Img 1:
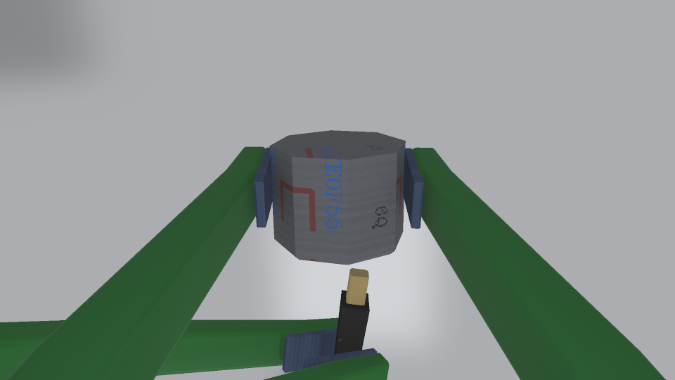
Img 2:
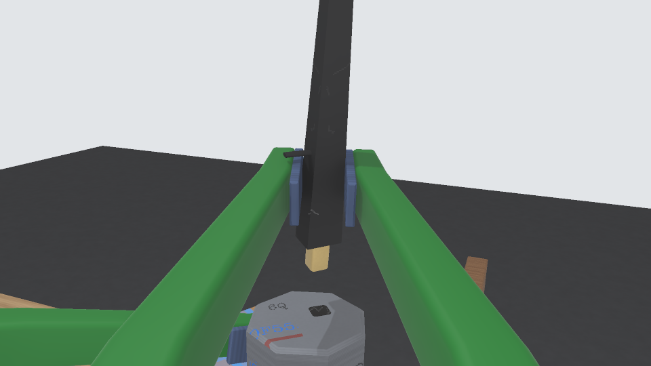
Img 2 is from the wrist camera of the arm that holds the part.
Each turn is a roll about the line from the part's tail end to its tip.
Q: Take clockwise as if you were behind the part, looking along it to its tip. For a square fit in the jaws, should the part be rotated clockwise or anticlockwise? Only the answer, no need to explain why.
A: clockwise
